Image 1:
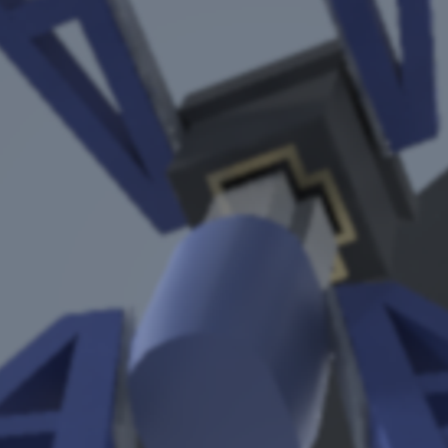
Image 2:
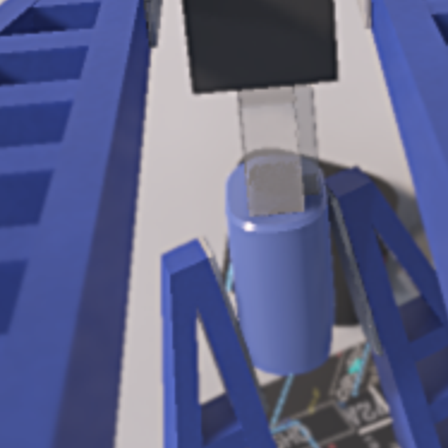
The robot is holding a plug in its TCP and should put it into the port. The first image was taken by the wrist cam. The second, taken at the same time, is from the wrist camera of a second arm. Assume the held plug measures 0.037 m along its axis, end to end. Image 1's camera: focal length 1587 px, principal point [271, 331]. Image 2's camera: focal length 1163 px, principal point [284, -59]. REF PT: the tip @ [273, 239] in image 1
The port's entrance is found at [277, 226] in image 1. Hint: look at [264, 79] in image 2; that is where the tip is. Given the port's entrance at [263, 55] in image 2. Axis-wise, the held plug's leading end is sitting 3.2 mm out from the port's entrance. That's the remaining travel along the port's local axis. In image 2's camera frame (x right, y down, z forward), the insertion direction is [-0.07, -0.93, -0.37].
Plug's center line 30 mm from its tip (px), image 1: [227, 380]
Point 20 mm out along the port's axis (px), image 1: [250, 311]
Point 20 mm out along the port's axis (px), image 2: [275, 200]
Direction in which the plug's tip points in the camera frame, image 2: [-0.07, -0.93, -0.36]
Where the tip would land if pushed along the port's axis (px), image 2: [262, 55]
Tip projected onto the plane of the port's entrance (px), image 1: [277, 226]

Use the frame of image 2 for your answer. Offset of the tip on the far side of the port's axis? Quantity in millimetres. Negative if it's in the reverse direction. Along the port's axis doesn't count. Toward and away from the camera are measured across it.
0
